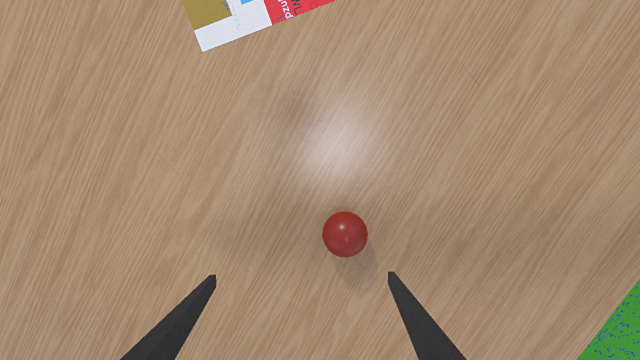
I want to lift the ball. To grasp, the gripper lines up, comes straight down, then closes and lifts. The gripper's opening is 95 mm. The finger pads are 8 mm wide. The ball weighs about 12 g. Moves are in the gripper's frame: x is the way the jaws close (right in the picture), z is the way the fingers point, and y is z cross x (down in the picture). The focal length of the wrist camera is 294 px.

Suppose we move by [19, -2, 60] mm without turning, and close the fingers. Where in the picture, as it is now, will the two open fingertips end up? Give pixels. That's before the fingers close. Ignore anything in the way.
[269, 236] and [394, 234]

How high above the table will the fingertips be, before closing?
12 mm

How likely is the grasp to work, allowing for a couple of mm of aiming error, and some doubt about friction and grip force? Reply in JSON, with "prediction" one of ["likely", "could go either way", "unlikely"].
{"prediction": "likely"}

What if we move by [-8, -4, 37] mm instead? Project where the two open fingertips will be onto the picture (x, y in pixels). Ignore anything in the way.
[222, 247] and [363, 245]

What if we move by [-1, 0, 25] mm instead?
[228, 260] and [377, 257]

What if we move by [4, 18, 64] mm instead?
[250, 260] and [372, 258]

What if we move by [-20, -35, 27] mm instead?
[194, 206] and [346, 204]

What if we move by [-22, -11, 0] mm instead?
[174, 262] and [347, 259]

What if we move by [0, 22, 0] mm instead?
[219, 315] and [386, 312]

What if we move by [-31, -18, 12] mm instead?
[166, 241] and [329, 238]

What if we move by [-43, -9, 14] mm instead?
[150, 255] and [310, 252]
